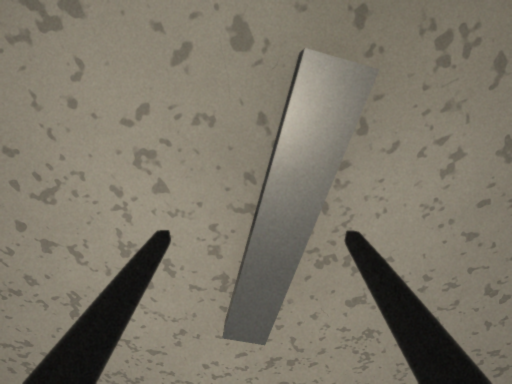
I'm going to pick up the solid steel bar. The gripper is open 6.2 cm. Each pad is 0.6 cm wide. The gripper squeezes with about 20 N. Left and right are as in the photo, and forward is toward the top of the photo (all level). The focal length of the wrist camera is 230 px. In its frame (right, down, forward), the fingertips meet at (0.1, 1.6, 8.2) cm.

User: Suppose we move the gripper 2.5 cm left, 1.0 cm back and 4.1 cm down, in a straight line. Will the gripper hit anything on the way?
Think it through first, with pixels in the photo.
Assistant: Path of the gripper's tip: (257, 235) to (211, 205)
Height above the table: 4.5 cm to 0.3 cm
After 3.9 cm, a finger hits the solid steel bar at (281, 214).
Answer: Yes
